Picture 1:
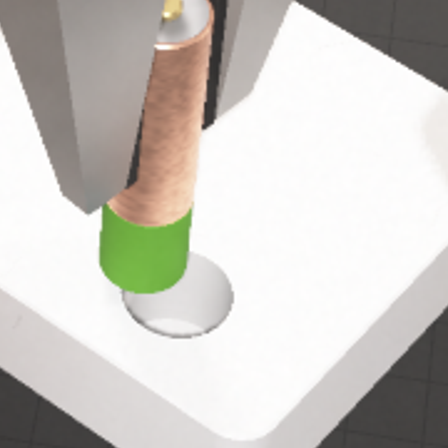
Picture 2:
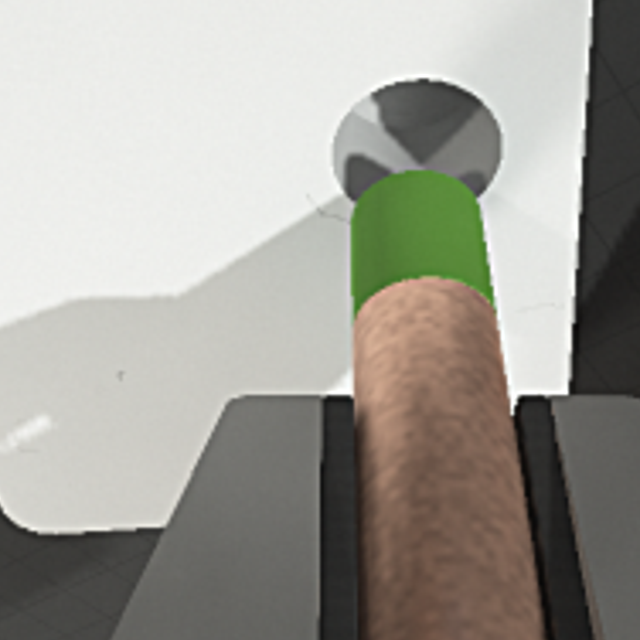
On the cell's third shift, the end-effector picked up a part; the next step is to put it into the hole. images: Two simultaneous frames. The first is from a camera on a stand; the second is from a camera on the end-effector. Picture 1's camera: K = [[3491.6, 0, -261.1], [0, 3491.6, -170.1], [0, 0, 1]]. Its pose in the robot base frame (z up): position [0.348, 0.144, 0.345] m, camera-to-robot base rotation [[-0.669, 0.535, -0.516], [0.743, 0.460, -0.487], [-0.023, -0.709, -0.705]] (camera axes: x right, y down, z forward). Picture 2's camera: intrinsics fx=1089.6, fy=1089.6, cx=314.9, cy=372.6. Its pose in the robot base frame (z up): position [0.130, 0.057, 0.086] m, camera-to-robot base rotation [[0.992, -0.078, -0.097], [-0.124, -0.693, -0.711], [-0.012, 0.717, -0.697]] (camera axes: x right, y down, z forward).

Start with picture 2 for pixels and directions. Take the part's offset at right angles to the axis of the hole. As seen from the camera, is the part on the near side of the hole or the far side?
far
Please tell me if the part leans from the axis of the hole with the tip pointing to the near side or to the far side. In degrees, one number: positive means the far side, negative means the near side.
0.0
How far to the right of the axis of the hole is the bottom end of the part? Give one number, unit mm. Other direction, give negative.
-0.5
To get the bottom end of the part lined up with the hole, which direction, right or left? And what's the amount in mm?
Right, 0.5 mm
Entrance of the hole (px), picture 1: (177, 293)
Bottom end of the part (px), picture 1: (142, 260)
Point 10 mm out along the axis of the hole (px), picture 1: (183, 240)
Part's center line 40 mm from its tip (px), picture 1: (163, 34)
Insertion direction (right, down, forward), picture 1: [0.02, 0.71, 0.71]
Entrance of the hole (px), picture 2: (416, 154)
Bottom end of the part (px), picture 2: (415, 221)
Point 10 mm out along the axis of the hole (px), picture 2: (424, 236)
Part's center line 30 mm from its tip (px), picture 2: (441, 526)
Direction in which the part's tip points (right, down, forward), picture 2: [0.01, -0.72, 0.70]
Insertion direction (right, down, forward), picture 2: [0.01, -0.72, 0.70]
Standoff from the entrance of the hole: 1.1 mm
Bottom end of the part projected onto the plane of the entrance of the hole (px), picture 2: (415, 212)
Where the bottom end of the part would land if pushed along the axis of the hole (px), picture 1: (141, 266)
